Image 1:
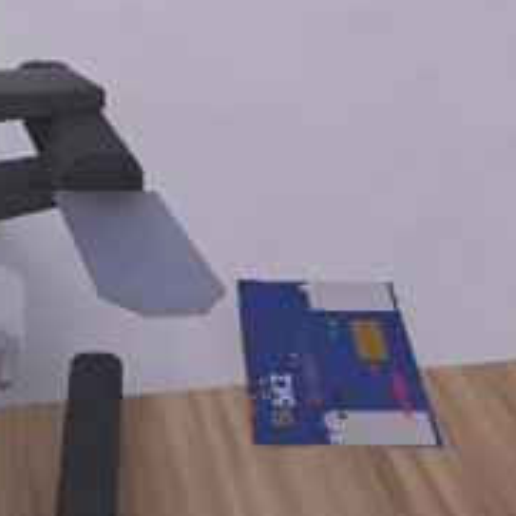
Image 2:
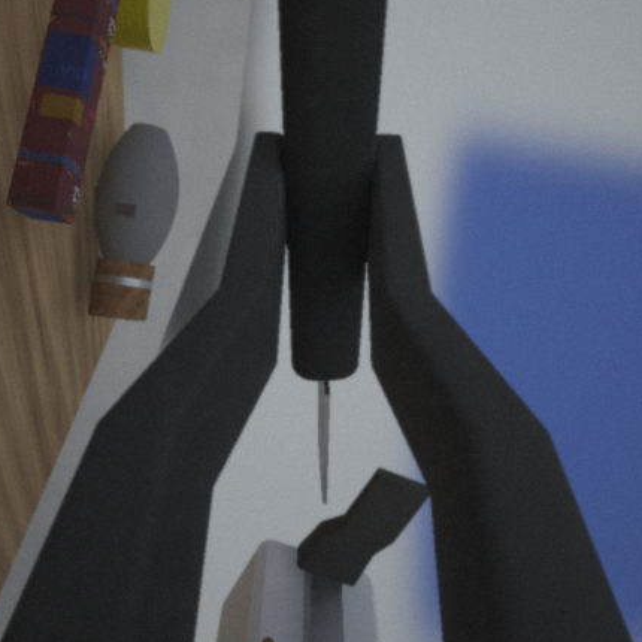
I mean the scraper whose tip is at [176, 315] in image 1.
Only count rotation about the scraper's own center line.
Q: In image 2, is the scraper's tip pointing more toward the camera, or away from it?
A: Away
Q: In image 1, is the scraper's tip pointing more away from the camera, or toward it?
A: Toward
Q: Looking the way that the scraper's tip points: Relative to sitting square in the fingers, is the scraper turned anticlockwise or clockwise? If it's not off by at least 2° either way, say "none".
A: Anticlockwise
